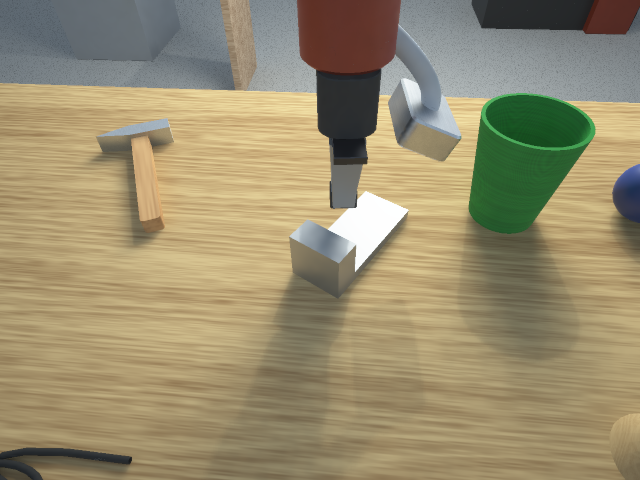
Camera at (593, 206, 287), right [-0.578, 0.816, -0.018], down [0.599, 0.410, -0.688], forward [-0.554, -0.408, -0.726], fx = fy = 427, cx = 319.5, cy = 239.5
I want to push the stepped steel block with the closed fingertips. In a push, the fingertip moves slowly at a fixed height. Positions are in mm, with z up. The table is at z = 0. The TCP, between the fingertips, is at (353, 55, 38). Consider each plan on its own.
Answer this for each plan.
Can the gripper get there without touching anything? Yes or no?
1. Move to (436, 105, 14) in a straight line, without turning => No
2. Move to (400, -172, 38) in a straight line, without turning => Yes
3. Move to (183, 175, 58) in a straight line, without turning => No
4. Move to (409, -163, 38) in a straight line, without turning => Yes
